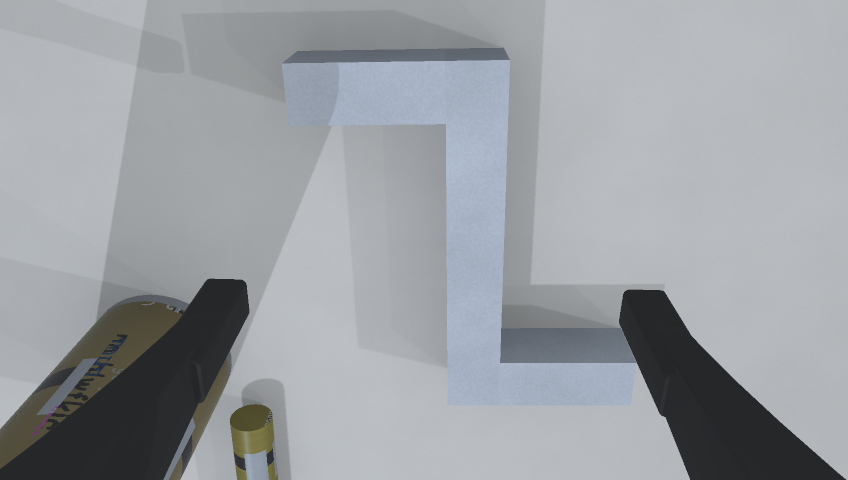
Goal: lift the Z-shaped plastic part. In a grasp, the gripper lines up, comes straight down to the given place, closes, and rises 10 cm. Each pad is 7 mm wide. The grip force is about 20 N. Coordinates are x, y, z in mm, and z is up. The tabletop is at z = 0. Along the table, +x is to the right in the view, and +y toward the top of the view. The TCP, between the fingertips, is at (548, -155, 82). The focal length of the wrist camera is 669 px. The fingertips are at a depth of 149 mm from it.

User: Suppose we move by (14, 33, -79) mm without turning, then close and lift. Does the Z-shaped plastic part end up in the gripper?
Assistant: No.

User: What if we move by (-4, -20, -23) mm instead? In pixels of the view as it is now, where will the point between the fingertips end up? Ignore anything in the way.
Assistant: (417, 325)

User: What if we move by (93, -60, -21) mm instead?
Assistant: (758, 453)

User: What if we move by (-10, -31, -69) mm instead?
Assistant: (405, 278)
